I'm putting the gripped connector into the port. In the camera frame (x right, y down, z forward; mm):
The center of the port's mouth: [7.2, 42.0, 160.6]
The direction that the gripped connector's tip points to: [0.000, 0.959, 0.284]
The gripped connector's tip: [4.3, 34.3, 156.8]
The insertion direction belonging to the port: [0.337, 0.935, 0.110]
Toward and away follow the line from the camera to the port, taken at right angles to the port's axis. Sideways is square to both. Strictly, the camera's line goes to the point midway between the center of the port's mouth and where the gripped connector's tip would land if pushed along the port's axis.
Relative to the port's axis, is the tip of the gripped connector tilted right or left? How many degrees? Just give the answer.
Left, 18°

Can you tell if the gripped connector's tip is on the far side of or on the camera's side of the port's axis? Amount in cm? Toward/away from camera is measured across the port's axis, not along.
Camera's side, 0.29 cm

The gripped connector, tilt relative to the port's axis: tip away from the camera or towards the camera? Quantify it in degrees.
Away, 12°
